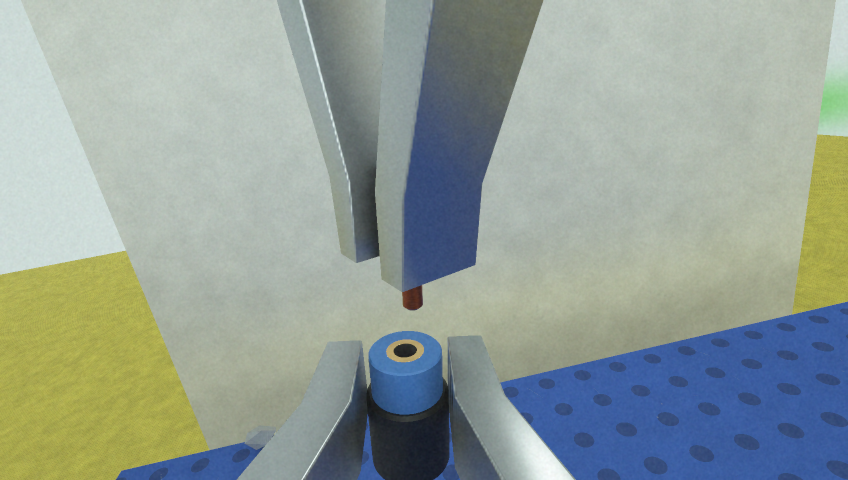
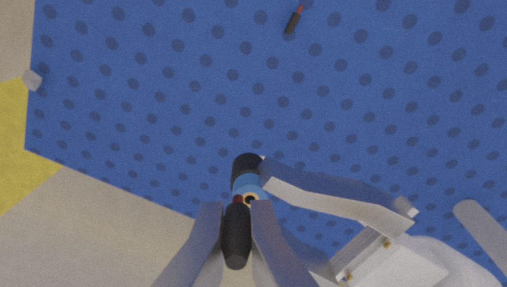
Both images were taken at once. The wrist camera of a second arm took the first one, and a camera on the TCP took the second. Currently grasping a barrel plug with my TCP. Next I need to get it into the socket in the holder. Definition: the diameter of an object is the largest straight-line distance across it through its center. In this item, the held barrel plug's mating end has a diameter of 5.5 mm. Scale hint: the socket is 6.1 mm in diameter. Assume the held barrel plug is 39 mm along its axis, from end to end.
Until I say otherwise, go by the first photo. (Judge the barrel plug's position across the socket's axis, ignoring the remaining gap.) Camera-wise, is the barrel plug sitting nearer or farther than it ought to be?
farther

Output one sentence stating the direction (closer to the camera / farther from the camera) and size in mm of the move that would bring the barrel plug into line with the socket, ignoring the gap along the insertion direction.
Move it 8.9 mm closer to the camera.

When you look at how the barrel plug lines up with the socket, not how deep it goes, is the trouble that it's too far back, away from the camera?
Yes

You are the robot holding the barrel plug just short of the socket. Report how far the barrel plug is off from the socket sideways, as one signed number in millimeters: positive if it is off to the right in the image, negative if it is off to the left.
+2.7 mm
